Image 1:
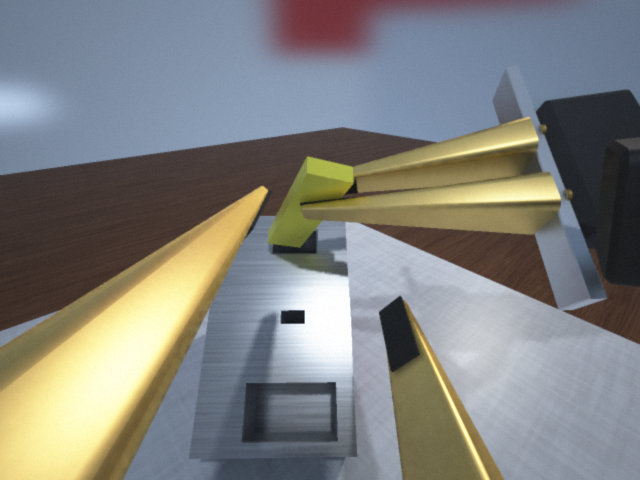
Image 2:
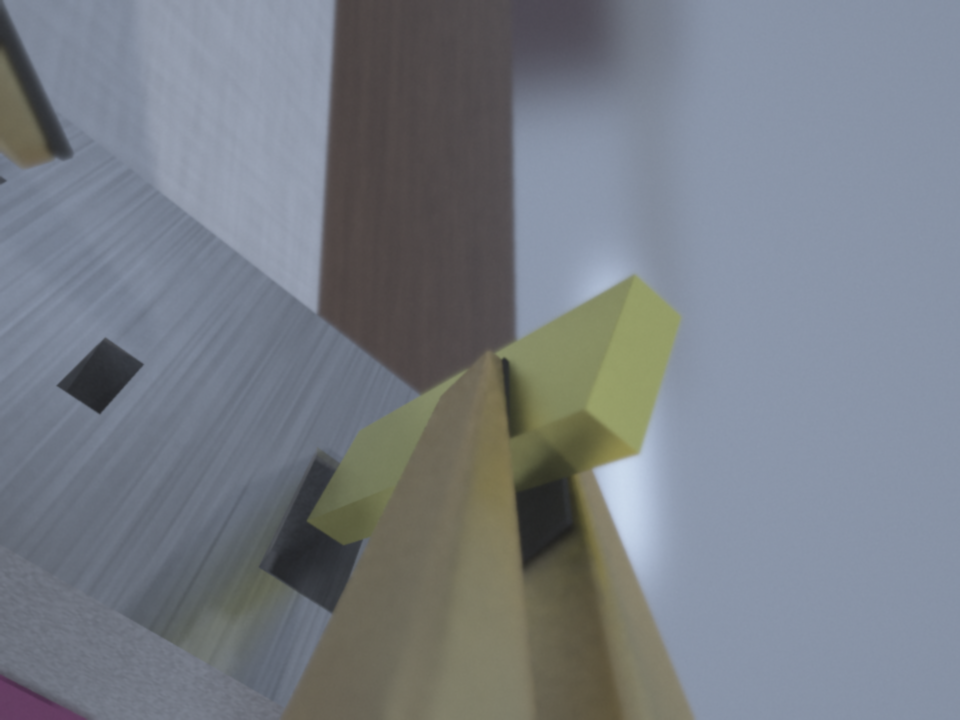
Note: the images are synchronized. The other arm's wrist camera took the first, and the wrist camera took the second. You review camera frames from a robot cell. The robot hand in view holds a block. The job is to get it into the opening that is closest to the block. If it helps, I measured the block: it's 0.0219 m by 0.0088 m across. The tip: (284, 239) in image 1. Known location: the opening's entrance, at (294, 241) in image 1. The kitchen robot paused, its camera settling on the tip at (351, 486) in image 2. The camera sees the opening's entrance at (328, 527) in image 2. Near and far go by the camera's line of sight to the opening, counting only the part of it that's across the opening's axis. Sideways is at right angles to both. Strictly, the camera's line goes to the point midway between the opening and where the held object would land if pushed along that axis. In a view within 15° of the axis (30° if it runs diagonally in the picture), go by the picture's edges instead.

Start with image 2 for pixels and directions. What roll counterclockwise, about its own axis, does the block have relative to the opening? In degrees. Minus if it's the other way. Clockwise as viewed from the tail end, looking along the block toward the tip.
0

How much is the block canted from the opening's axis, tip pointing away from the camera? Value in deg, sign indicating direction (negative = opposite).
19

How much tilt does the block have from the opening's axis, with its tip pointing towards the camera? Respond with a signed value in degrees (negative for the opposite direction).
-19

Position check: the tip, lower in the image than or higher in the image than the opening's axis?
Higher

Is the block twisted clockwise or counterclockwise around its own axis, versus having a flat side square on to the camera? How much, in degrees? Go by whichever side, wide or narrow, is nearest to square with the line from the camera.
Counterclockwise, 35 deg

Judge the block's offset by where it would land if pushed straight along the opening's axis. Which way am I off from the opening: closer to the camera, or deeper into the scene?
Deeper into the scene.

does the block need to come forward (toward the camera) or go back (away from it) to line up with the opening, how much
forward, 5 mm
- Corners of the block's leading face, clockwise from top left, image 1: (268, 231), (300, 235), (300, 247), (267, 243)
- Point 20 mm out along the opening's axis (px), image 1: (292, 228)
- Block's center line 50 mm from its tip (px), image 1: (308, 203)
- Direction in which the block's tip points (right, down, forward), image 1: [-0.35, 0.38, 0.86]
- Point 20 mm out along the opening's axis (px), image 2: (388, 481)
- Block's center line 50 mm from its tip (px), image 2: (492, 423)
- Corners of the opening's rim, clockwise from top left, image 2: (319, 452), (380, 496), (339, 612), (265, 565)
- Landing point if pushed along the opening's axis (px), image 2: (333, 500)
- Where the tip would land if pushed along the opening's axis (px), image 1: (285, 243)

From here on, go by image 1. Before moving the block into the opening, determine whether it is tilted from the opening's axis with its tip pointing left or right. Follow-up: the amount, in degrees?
Left, 20 deg

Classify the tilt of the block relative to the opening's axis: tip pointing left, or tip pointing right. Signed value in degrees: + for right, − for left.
-20

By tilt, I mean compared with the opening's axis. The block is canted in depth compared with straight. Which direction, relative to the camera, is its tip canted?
Away from the camera

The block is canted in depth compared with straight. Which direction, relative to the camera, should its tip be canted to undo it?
Toward the camera
